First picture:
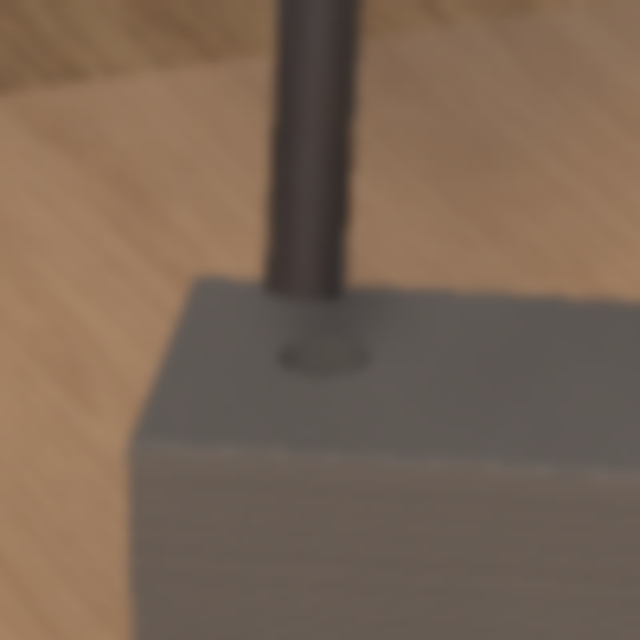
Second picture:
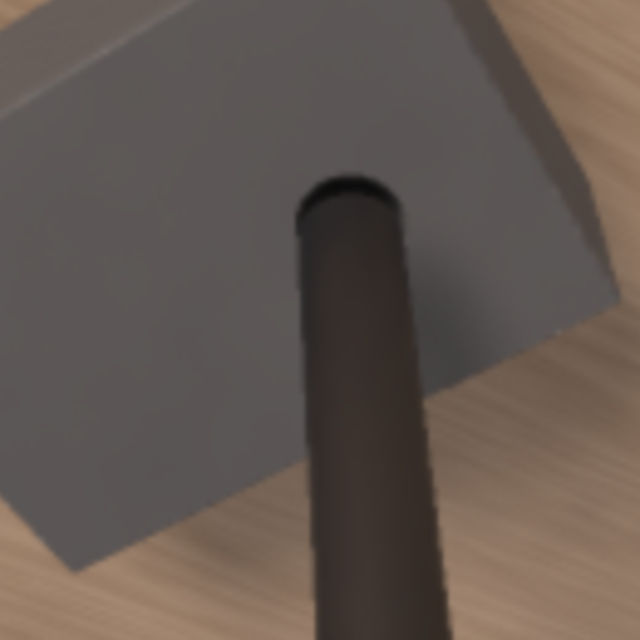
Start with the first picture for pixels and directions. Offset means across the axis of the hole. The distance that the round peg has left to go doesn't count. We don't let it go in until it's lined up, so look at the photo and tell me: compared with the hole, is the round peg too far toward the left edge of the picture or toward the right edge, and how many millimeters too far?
Toward the left edge, 2.5 mm
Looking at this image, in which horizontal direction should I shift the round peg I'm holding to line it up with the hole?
To the right.
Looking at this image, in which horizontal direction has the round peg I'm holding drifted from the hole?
To the left.
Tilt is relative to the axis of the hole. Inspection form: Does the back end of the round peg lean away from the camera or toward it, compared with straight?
The back end leans 8° away from the camera.
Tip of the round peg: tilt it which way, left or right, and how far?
3° to the right
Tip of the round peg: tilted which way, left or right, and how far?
3° to the left
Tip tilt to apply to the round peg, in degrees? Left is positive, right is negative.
-3°
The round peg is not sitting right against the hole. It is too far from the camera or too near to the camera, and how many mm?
Too near to the camera, by 3.3 mm.
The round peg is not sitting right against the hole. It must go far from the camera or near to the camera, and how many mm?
Far from the camera, by 3.3 mm.
